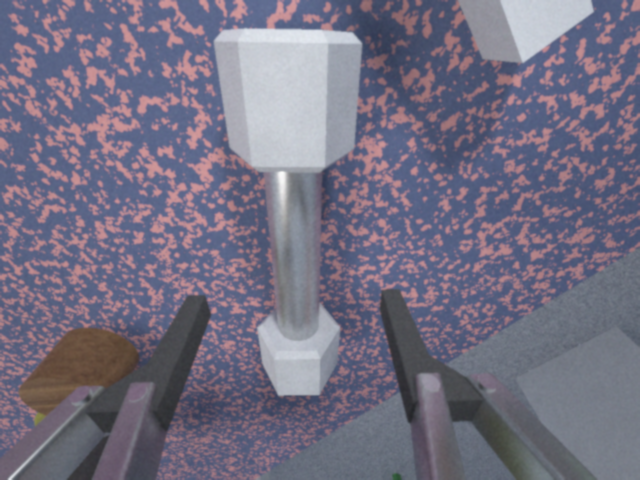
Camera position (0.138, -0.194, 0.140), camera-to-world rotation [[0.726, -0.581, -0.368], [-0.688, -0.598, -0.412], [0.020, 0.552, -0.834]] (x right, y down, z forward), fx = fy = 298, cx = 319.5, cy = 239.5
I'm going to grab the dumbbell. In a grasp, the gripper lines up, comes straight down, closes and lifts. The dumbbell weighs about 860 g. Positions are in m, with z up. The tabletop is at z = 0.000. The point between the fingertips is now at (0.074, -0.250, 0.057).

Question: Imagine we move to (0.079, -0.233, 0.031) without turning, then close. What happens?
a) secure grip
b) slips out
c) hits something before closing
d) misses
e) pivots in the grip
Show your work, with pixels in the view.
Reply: Open fingertips: (200, 234) and (355, 229)
Their height above the table: 0.031 m
Way in: clear.
The fingers overlap it by 0.003 m from their tips.
They meet a corner or a slope.
That's too steep for friction to hold.
Answer: b
